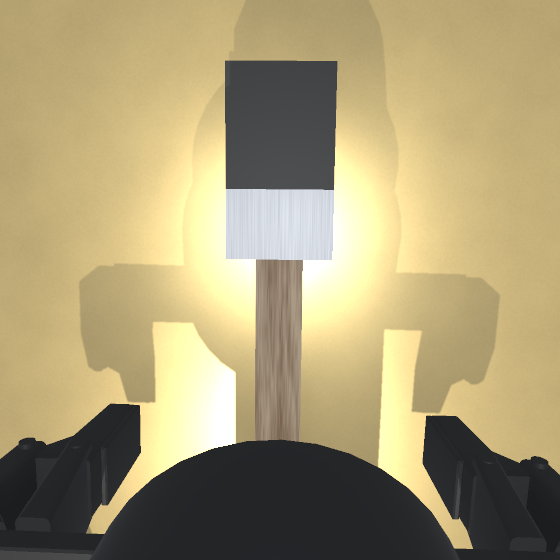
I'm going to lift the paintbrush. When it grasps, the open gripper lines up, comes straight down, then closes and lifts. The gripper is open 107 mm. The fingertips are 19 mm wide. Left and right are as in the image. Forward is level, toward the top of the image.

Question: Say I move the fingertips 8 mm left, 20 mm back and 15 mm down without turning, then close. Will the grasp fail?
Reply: No
